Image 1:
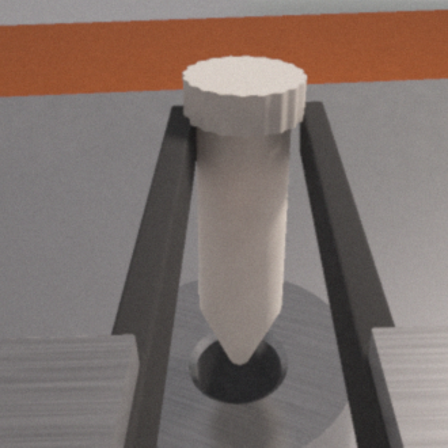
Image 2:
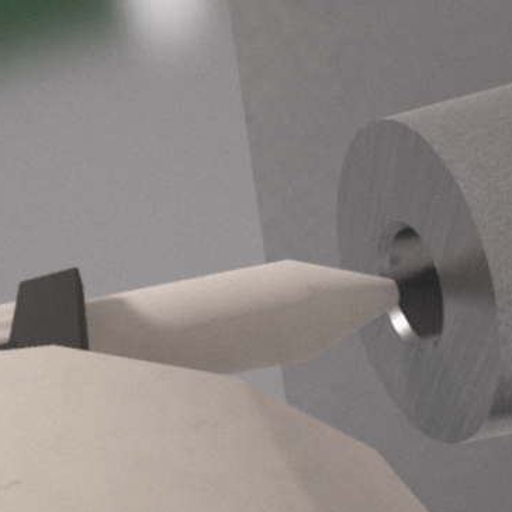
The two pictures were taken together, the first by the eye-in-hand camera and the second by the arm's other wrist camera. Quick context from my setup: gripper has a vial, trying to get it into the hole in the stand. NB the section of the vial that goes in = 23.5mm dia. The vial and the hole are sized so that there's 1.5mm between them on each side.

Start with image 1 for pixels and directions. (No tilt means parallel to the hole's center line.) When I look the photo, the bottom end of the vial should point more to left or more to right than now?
right
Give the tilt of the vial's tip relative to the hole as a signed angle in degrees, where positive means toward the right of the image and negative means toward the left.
-3°
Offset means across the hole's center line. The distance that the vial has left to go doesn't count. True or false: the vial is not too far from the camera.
True
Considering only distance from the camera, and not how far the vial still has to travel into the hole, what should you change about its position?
Move it farther from the camera
